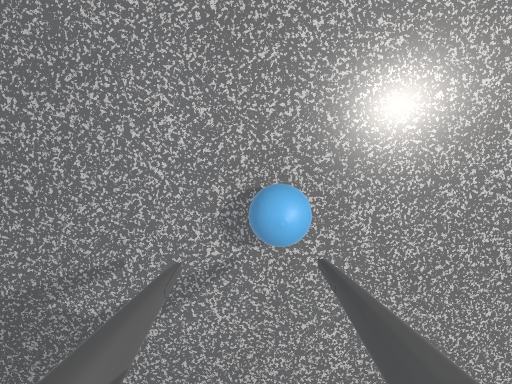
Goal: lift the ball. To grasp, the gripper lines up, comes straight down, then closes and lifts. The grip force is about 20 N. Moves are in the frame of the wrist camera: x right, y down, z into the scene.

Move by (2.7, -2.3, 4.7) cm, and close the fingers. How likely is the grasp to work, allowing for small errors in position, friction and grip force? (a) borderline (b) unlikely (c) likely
c

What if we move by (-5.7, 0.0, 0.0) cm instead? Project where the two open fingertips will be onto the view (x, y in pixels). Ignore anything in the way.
(72, 266) and (210, 262)

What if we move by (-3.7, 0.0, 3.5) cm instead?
(139, 250) and (249, 247)
